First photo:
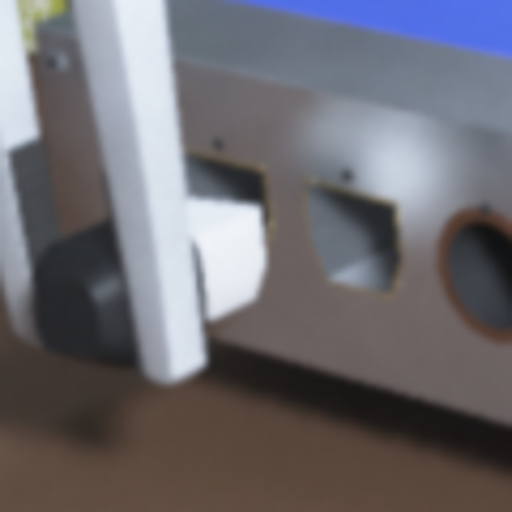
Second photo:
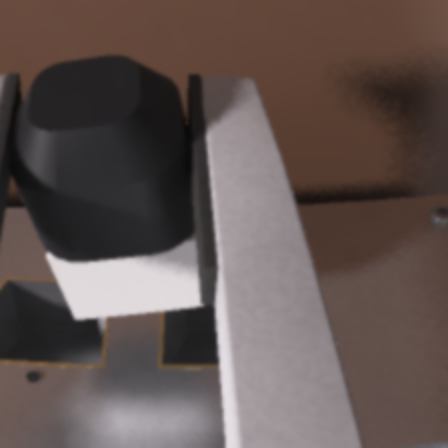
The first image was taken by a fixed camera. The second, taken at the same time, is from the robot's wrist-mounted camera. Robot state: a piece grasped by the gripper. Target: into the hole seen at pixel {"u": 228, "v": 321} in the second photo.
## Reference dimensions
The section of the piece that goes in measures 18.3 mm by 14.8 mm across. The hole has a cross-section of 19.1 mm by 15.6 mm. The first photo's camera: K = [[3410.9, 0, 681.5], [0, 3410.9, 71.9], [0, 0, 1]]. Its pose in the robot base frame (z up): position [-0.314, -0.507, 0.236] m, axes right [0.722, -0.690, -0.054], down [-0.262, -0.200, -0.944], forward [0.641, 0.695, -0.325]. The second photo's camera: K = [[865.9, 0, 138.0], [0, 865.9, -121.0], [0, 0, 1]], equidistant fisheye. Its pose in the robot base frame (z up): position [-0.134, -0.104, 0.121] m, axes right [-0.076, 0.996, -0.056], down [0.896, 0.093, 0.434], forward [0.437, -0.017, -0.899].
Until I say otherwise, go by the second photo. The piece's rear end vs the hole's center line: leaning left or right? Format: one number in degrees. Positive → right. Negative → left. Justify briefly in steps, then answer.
Tip at (142, 270)
30 mm back along its center line: (93, 122)
If it were straight, that would be at (125, 110)
The difference has a component of 31.7 px left
At about 8.6 px/mm, that's 31.7 / 8.6 = 3.7 mm
Its rear end leans asin(3.7 / 30) = 7° that way, so its tip points right
=> -7
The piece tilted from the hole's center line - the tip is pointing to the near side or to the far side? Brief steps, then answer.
If it were straight, the piece would be seen about 39° from end-on
It's seen about 37° from end-on
Its rear end leans 39 - 37 = 2° to the near side, so its tip points to the far side
=> Far side
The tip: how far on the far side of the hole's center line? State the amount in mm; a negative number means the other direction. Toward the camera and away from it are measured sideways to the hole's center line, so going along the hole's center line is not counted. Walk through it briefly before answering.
The second photo: tip at (142, 270), hole at (228, 321)
The first photo: tip at (218, 247), hole at (225, 206)
Let g be the gap along the axis, d the offset away from the second photo's camera, and s the offset to the right in the second photo
s ≈ -11.8 mm
In the second photo it looks 7.3 mm out along the axis: 0.57 g + 0.82 d + 0.06 s = 7.3
In the first photo it looks 5.2 mm across the axis (down is positive): 0.92 d - 0.4 s = 5.2
Solving: g = 13.3 mm, d = 0.5 mm
=> 0.5
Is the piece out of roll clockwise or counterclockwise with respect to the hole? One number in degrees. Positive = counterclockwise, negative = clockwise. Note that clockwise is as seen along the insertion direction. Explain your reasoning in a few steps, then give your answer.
Across its tip, its midline runs from (78, 276) to (208, 261)
Matched to the hole, that would run from (78, 274) to (208, 264)
So it's rolled about 3° counterclockwise
=> 3
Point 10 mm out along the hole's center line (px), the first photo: (180, 226)
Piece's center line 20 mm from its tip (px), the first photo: (133, 286)
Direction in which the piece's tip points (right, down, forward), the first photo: [0.52, -0.25, 0.82]
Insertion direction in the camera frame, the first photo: [0.61, -0.29, 0.73]
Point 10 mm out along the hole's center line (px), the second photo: (228, 282)
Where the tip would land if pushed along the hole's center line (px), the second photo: (148, 323)
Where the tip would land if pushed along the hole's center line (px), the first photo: (279, 219)
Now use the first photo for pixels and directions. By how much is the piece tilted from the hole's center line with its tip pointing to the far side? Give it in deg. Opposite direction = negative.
8
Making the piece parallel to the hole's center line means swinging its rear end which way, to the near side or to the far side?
Far side
